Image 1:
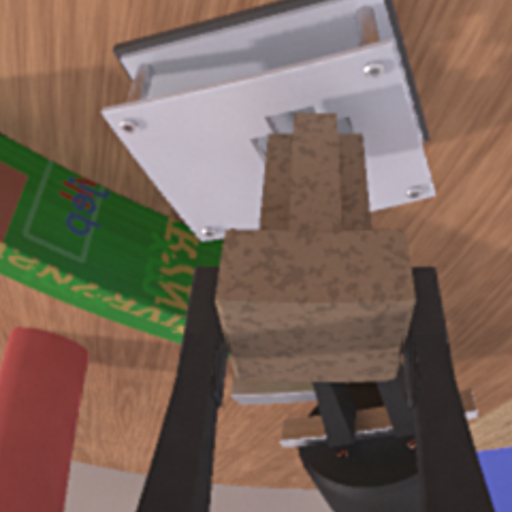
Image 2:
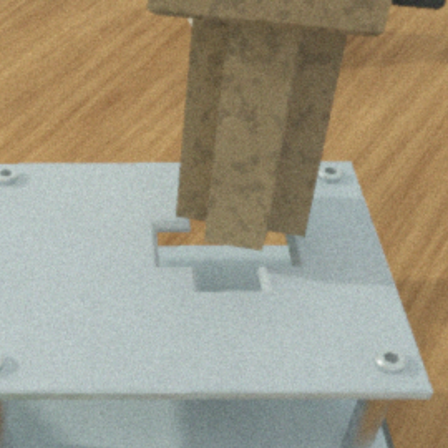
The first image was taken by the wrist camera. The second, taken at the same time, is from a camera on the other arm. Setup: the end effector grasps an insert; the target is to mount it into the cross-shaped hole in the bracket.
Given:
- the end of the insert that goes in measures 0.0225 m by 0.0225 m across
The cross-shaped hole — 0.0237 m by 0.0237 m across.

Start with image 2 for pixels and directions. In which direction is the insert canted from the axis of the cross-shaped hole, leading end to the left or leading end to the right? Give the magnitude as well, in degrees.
Right, 1.3°

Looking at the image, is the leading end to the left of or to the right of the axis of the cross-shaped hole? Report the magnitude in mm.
Right, 2.4 mm

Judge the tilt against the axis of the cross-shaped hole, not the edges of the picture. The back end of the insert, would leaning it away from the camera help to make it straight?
No

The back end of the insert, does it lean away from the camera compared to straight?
Yes

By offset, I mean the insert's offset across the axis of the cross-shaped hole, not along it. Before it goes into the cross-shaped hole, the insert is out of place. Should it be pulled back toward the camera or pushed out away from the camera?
Pulled back

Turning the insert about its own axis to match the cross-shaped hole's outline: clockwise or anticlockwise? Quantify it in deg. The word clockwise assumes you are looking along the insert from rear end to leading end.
Anticlockwise, 17.3°

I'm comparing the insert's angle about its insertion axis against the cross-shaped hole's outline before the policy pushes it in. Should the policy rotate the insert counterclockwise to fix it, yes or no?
Yes.
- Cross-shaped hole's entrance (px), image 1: [306, 144]
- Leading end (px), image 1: [315, 148]
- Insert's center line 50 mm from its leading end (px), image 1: [315, 329]
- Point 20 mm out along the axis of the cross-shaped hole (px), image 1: [308, 208]
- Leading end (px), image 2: [243, 212]
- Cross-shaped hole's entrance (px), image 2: [224, 242]
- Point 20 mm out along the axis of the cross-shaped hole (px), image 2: [240, 145]
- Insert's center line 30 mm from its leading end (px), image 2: [269, 40]
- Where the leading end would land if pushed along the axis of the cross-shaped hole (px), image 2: [240, 232]
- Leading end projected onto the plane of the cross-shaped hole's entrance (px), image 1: [314, 135]
